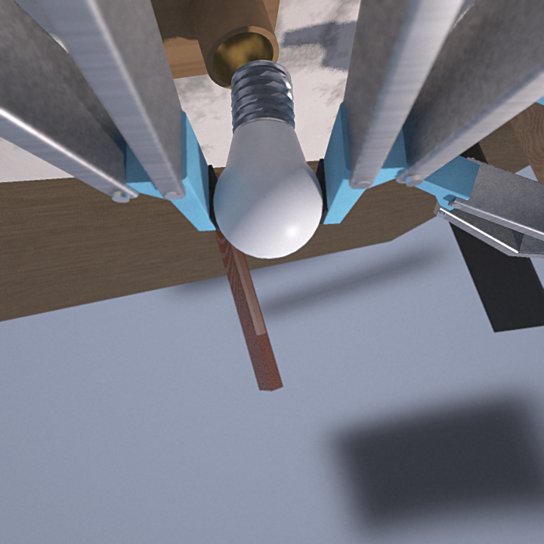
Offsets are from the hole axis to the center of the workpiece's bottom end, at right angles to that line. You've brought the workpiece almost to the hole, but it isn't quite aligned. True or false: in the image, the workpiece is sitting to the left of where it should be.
False

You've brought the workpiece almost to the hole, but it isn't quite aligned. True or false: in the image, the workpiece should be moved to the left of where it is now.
True

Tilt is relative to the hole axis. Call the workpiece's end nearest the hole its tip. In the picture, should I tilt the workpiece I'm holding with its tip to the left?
Yes

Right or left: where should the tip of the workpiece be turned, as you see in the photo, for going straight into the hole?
left

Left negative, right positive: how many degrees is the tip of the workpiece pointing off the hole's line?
14°

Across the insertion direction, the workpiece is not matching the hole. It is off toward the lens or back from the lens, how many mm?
Back from the lens, 1.5 mm.

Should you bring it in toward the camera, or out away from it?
In toward the camera
